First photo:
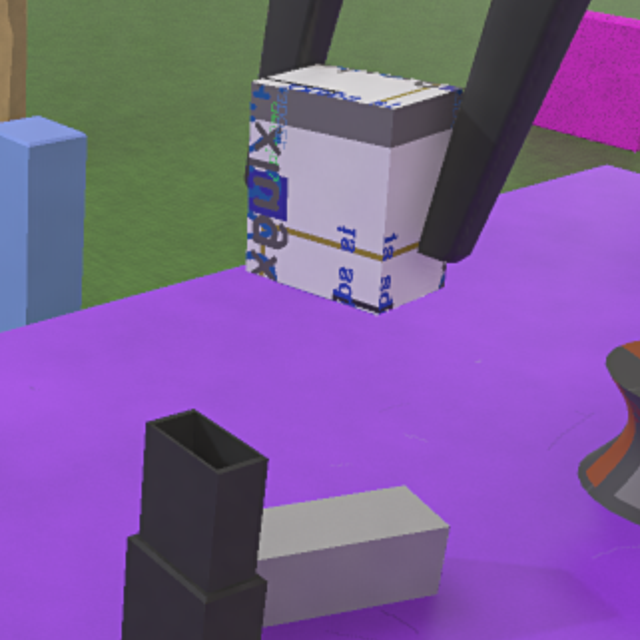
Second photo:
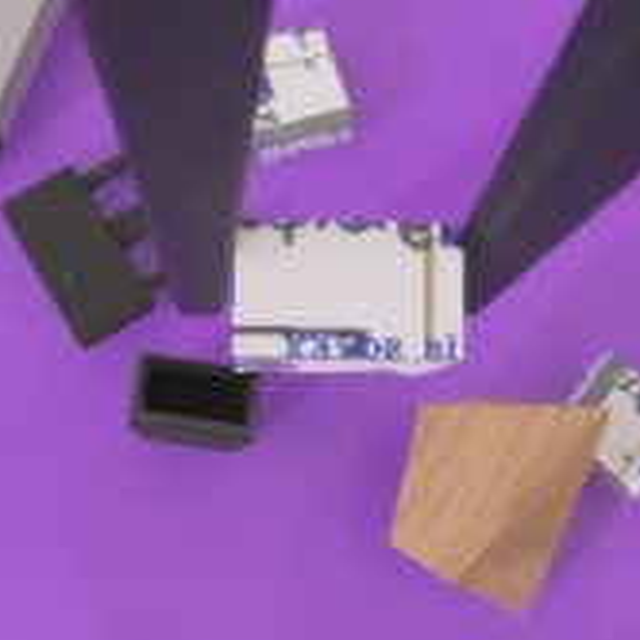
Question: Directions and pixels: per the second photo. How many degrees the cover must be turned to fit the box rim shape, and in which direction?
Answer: 8° clockwise
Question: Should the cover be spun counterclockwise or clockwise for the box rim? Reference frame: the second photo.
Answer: Clockwise
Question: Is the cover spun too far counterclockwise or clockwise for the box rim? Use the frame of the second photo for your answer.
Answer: Counterclockwise
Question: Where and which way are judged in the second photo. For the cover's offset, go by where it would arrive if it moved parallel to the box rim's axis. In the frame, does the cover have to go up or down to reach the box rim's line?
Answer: It has to go down in the frame.
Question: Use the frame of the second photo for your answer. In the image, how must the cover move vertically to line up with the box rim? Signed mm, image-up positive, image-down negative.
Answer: -6.5 mm
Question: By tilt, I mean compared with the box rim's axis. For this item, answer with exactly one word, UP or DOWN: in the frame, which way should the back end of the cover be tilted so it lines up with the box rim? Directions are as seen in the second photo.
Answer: UP
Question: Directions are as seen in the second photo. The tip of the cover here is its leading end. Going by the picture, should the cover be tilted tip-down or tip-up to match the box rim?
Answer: tip-down
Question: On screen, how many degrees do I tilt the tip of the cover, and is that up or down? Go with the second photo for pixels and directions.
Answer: 2°, down
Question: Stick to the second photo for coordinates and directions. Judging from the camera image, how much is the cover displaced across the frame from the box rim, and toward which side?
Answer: 14.6 mm toward the right
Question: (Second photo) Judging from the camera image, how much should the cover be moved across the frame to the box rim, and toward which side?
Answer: 14.6 mm toward the left
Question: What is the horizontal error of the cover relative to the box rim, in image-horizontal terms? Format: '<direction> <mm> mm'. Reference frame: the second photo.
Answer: right 14.6 mm
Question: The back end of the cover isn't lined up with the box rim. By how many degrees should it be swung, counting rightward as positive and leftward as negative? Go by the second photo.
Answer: +3°
